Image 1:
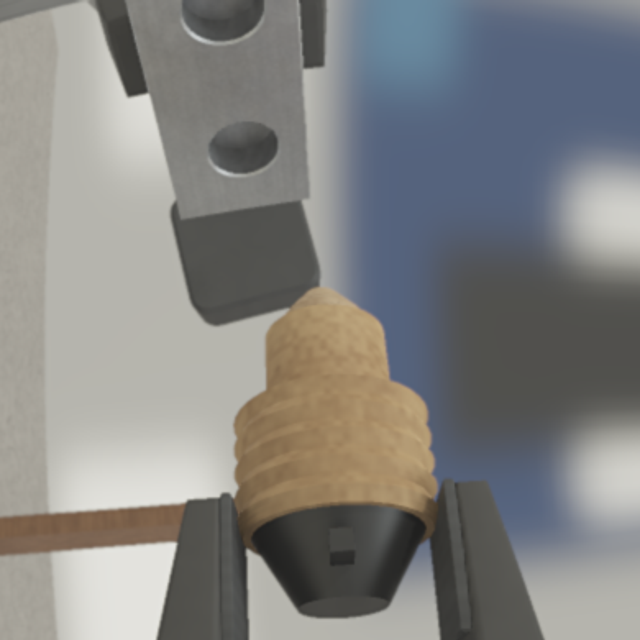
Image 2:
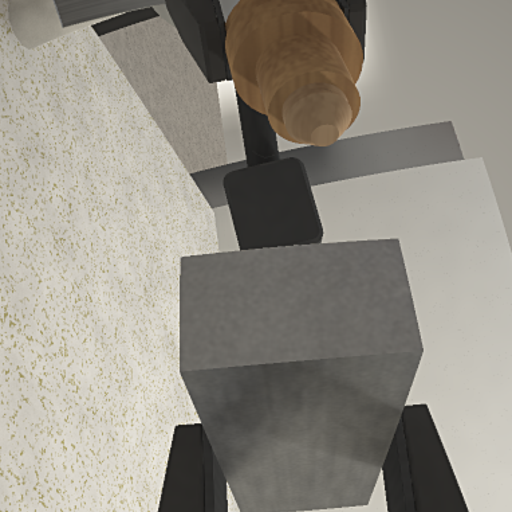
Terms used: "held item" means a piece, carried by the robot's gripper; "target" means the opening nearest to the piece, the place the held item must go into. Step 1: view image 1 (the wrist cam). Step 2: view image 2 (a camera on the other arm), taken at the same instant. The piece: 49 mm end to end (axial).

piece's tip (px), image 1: (320, 297)
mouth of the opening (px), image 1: (243, 150)
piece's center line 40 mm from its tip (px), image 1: (339, 541)
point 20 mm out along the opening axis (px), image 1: (256, 223)
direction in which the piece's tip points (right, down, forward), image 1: [-0.04, -0.92, 0.39]
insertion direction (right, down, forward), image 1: [-0.15, -0.91, 0.39]
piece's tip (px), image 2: (325, 135)
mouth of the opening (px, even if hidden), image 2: (302, 314)
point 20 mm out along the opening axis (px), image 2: (290, 210)
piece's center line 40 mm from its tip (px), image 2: (282, 28)
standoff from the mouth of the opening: 37.9 mm
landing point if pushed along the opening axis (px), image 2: (357, 309)
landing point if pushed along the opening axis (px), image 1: (285, 144)
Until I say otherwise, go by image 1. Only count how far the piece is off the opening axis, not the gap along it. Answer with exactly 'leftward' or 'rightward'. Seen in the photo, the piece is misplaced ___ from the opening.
rightward
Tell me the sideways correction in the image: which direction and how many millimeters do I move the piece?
Left, 7.9 mm
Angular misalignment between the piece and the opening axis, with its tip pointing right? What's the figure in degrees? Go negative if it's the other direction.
6
